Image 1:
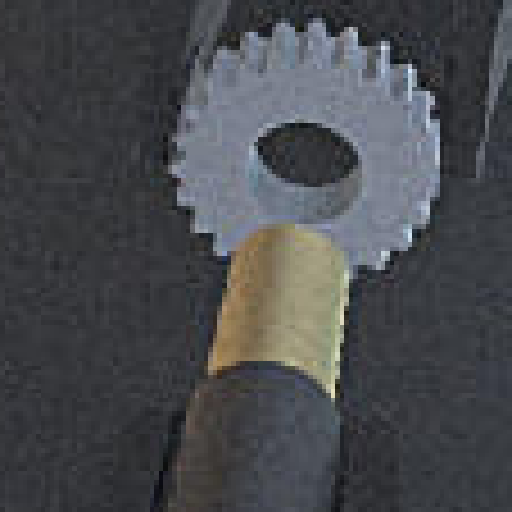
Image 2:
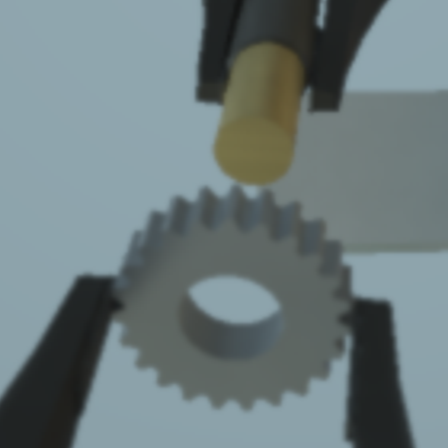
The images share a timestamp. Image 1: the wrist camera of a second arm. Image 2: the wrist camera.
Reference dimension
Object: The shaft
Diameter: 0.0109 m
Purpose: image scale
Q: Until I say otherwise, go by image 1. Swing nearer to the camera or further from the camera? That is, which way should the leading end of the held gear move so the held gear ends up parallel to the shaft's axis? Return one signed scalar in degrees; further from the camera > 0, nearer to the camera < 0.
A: -1
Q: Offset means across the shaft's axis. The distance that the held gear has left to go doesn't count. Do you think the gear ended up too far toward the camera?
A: No
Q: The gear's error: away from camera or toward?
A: Away from the camera.
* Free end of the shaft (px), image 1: (289, 275)
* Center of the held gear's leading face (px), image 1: (304, 173)
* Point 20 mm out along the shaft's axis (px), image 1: (307, 169)
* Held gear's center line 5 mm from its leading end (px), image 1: (308, 149)
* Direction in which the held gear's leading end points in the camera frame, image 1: [-0.07, 0.34, -0.94]
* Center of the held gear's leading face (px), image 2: (237, 282)
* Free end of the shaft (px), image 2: (253, 151)
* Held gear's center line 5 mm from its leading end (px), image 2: (232, 306)
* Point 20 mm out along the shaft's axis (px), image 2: (237, 233)
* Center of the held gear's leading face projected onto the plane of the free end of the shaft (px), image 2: (257, 174)
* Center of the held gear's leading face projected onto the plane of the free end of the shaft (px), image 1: (281, 307)
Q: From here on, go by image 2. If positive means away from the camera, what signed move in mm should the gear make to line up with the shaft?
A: -3 mm
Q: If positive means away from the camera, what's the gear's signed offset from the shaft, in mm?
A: +3 mm
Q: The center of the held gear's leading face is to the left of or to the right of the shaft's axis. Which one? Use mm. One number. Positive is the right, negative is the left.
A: 1
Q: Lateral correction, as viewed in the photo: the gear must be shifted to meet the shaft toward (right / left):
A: Left
